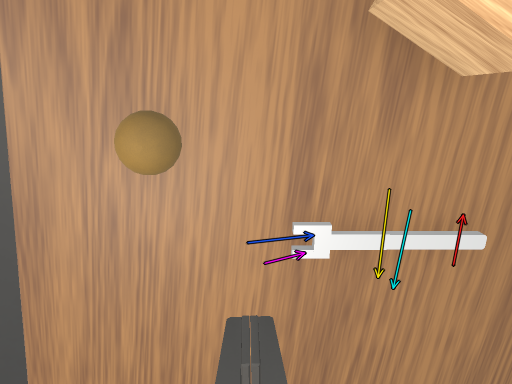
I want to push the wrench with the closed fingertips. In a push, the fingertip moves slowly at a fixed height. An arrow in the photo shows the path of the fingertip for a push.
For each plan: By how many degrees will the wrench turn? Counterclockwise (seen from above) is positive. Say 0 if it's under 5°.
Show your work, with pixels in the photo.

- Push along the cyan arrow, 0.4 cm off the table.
Center of mass: [379, 240]
Path: [410, 210] to [393, 288]
Looking along the push, its line passes 2.3 cm left of the center of mass.
Pushing on the left turns it clockwise.
Answer: -40
